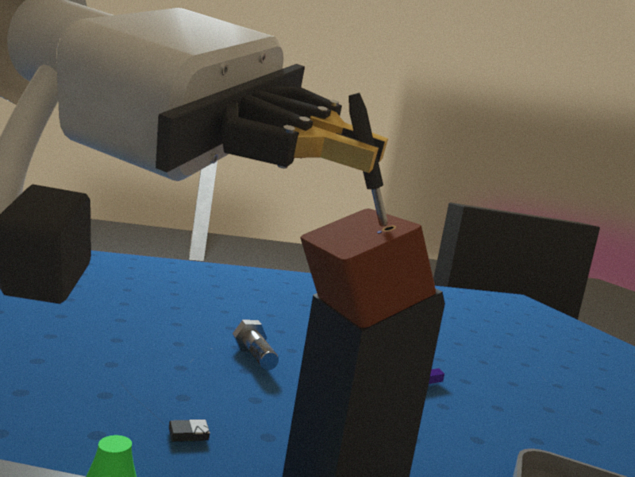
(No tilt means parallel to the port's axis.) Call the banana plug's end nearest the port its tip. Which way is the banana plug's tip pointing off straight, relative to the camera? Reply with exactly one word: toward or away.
toward

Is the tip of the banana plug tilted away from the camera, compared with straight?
No

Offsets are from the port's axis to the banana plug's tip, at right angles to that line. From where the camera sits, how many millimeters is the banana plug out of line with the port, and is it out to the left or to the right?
1.9 mm, to the left
